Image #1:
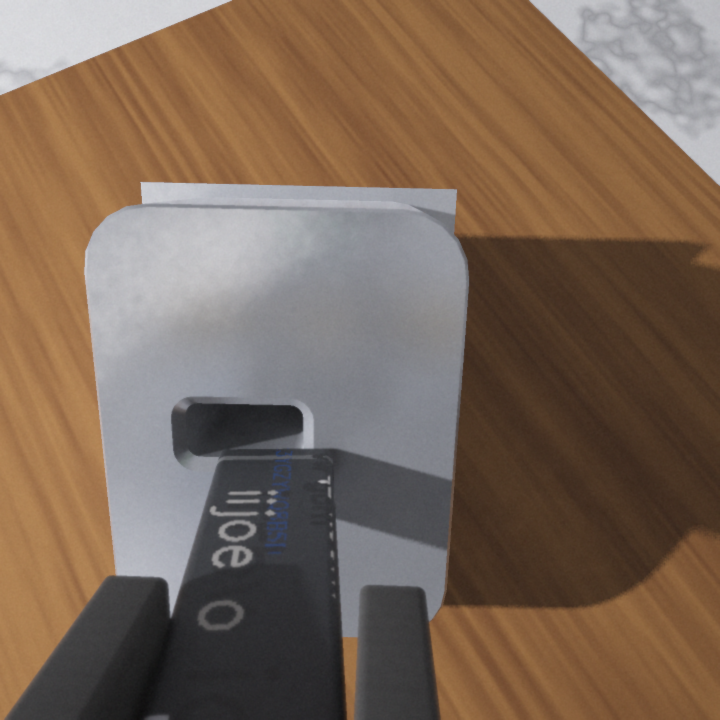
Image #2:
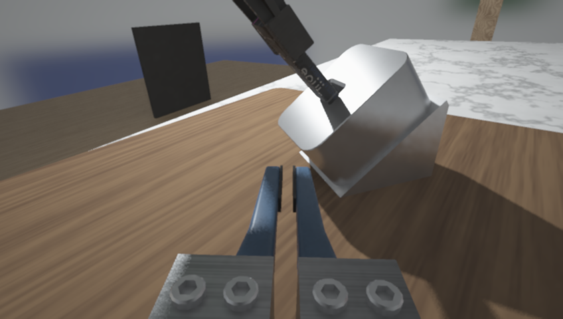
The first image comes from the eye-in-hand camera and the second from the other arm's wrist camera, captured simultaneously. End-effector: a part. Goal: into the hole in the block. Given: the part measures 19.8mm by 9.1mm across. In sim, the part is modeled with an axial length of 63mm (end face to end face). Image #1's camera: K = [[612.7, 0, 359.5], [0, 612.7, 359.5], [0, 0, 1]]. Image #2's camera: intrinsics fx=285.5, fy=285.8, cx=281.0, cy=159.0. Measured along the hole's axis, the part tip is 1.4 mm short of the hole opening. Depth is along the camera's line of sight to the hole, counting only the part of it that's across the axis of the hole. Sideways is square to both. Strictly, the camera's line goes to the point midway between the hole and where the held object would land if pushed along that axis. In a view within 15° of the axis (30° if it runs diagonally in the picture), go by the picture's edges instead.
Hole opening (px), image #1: [242, 435]
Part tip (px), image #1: [276, 471]
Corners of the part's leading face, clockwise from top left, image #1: [218, 448], [332, 447], [332, 492], [221, 494]
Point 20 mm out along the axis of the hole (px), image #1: [217, 490]
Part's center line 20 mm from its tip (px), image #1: [268, 540]
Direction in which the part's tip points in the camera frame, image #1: [-0.07, -0.34, 0.94]
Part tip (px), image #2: [327, 95]
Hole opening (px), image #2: [331, 88]
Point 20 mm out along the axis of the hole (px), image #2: [314, 65]
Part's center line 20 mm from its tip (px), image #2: [309, 74]
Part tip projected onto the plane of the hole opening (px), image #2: [328, 96]
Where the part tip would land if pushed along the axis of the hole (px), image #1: [277, 467]
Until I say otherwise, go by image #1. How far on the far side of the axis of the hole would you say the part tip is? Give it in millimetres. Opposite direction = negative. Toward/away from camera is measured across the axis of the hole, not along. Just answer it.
3.7
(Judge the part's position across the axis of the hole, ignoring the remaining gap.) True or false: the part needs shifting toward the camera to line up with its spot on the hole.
True
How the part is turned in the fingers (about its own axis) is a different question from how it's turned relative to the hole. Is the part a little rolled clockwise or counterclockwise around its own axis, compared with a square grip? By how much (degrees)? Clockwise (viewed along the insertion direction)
0°
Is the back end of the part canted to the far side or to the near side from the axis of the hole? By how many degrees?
Far side, 2°
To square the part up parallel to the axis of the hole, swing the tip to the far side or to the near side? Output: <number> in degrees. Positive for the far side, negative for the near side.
2
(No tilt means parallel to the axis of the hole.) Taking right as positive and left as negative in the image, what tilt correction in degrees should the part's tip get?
5°
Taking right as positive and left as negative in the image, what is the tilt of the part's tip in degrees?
-5°
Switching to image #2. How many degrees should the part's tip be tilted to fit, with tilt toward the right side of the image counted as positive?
-3°
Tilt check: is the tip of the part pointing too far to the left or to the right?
right
